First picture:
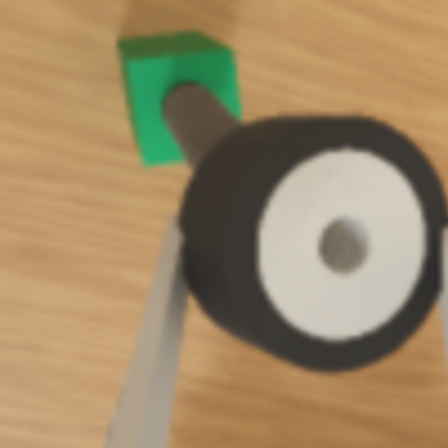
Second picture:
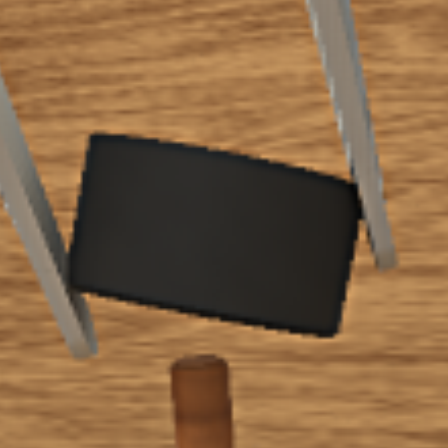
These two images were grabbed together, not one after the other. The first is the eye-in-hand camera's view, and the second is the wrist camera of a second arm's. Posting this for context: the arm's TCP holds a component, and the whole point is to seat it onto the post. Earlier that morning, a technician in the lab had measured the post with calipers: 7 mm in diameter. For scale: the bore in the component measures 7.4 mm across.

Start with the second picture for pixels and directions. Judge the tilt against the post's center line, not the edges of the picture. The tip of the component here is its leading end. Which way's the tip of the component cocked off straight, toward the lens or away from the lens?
Toward
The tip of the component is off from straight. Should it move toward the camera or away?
away
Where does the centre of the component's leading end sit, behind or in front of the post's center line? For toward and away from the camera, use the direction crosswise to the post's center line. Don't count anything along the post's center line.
In front
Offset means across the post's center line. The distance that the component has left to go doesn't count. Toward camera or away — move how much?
1.1 mm away from the camera.
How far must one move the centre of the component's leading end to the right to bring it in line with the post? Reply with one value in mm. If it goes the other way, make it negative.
-0.7
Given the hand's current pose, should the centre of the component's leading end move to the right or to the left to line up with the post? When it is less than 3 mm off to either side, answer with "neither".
neither
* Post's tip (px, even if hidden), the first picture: (271, 215)
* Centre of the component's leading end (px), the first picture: (284, 232)
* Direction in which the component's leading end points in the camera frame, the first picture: [-0.46, -0.13, 0.88]
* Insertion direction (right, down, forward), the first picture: [-0.22, -0.28, 0.93]
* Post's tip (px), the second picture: (198, 359)
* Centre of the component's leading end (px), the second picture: (200, 313)
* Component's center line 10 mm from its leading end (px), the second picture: (216, 227)
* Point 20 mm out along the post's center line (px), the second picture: (185, 186)
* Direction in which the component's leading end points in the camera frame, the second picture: [-0.19, 0.97, 0.13]
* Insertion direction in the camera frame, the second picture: [0.07, 0.96, 0.27]
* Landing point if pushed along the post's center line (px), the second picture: (204, 360)
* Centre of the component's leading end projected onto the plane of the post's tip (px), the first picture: (277, 222)
